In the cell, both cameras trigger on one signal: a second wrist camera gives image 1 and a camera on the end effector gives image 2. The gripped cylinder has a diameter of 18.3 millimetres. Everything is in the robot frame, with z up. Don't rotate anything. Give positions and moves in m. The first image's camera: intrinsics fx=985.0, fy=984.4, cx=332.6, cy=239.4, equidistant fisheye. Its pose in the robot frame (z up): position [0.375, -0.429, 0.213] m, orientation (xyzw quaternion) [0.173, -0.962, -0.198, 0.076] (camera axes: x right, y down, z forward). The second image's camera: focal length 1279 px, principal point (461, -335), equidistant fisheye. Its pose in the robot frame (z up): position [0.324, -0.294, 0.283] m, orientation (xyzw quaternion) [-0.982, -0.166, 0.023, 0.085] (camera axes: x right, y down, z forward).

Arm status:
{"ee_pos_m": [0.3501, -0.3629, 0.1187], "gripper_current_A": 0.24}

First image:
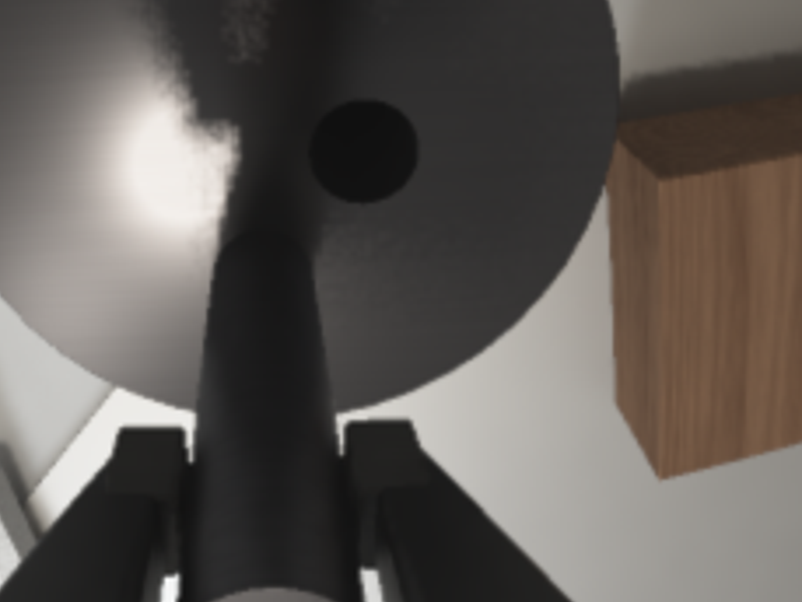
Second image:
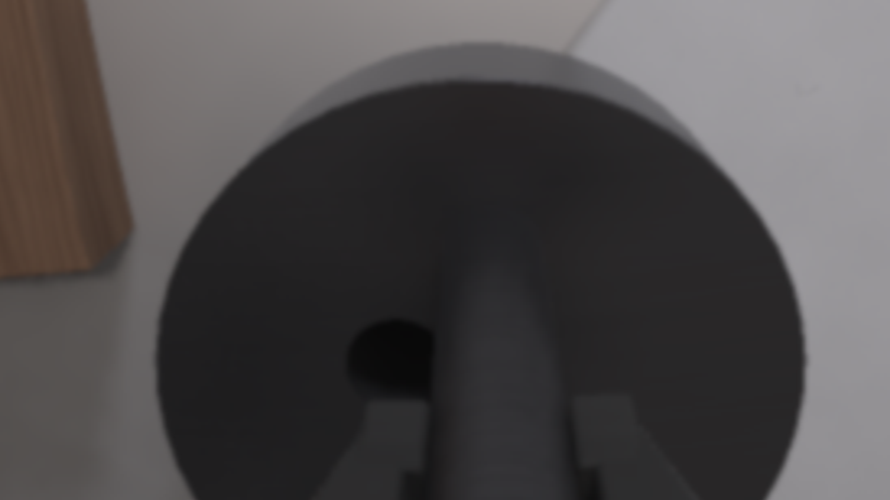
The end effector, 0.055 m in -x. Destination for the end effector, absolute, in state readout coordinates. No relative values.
[0.2951, -0.3629, 0.1187]
